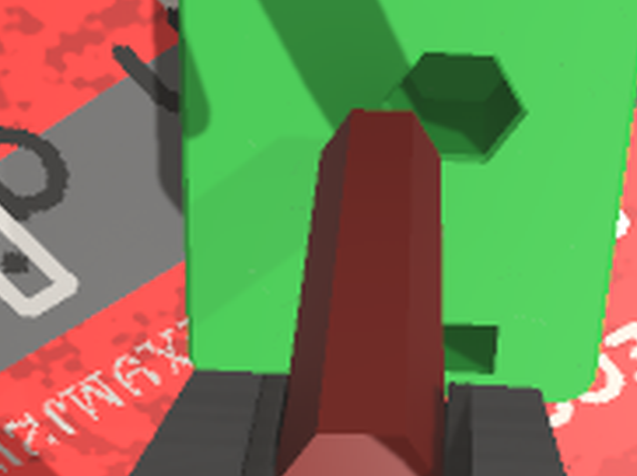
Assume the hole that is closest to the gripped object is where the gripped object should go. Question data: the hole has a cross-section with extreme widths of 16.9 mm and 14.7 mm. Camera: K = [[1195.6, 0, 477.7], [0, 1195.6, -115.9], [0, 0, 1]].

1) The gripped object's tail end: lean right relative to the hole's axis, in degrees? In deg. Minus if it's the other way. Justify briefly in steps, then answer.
Tip at (380, 154)
30 mm back along its center line: (369, 335)
If it were straight, that would be at (355, 334)
The difference has a component of 13.4 px right
At about 10.22 px/mm, that's 13.4 / 10.22 = 1.3 mm
Its tail end leans asin(1.3 / 30) = 2° that way, so its tip points left
=> 2

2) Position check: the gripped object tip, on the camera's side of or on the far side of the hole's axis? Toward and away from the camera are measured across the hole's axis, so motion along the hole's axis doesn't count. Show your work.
Tip at (380, 154), hole at (454, 108)
Gap along the axis ≈ 6.1 mm
Pushed straight in, it lands at (384, 125)
Its miss has a component of 23.6 px away from the camera
Scale that way ≈ 6.78 px/mm
Offset = 23.6 / 6.78 = 3.5 mm
=> far side
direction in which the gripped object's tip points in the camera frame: [-0.04, -0.38, 0.92]
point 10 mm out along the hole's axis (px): (452, 155)
